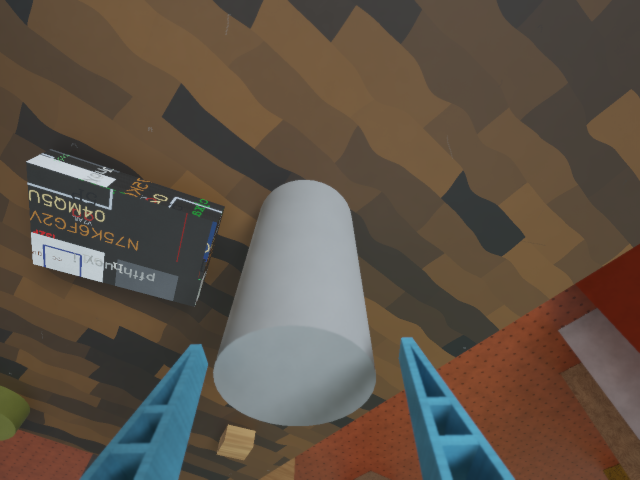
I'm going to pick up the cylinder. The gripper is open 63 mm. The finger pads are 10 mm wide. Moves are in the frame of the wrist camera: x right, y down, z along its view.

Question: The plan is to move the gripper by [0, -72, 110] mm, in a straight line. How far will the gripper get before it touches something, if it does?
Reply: About 55 mm

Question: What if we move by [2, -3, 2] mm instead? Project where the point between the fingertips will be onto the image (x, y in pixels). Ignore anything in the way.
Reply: [307, 340]

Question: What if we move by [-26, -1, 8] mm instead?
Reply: [228, 342]

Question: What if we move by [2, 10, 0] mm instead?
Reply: [308, 383]

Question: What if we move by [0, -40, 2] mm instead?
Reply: [301, 228]

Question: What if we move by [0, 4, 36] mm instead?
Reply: [306, 333]

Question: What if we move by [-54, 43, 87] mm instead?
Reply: [215, 377]

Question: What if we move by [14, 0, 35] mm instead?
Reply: [340, 325]

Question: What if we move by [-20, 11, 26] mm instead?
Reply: [253, 359]
